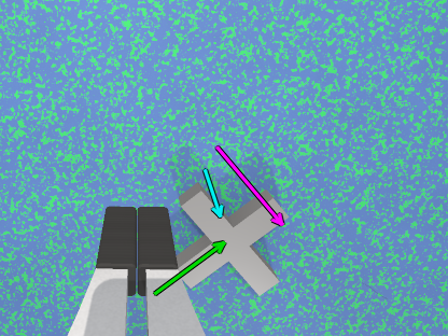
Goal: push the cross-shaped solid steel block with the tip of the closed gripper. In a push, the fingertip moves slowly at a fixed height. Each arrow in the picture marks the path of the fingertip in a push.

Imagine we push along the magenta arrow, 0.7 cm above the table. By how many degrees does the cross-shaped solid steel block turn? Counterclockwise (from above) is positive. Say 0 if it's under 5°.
-32
